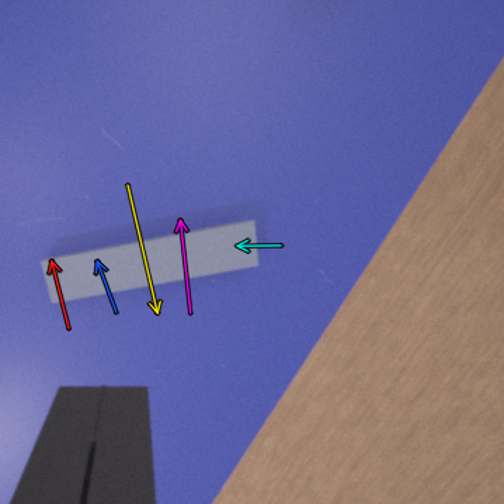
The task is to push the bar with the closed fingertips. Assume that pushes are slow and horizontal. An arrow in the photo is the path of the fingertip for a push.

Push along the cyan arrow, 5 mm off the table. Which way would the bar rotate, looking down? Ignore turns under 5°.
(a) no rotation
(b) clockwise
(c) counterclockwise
a
